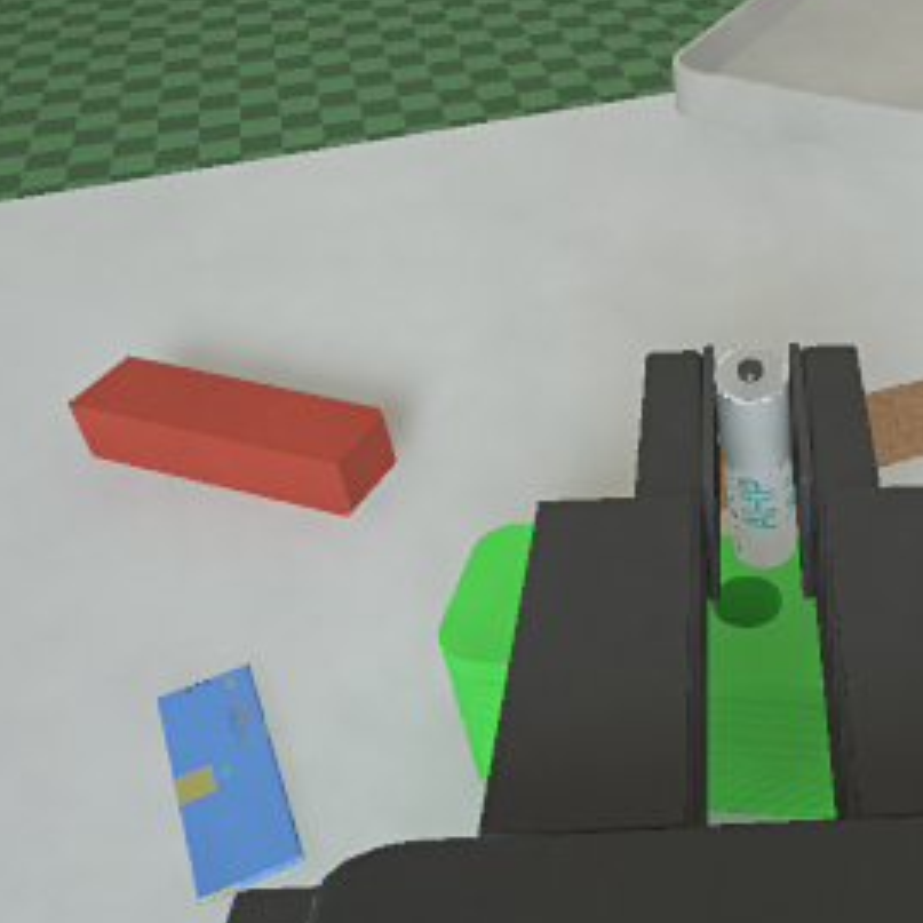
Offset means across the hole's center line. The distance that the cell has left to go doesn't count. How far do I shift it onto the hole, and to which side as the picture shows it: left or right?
3.5 mm to the left

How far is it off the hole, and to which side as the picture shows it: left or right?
3.5 mm to the right

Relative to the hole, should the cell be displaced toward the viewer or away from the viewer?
Away from the viewer

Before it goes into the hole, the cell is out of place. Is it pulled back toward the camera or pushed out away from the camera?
Pulled back

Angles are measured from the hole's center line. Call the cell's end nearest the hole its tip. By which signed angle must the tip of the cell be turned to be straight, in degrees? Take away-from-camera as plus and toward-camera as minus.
-14°
